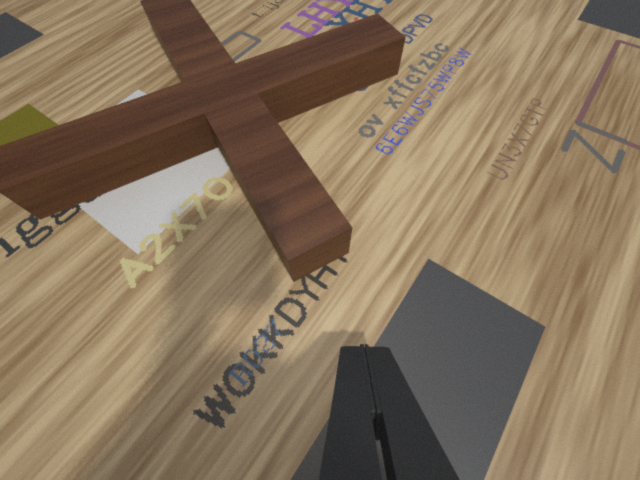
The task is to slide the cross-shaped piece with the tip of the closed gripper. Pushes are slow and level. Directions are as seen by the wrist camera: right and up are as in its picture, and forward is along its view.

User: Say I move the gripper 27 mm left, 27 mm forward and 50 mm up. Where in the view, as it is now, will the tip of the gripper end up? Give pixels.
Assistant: [276, 188]

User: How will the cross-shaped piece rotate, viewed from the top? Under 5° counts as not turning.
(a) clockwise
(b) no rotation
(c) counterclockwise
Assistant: b
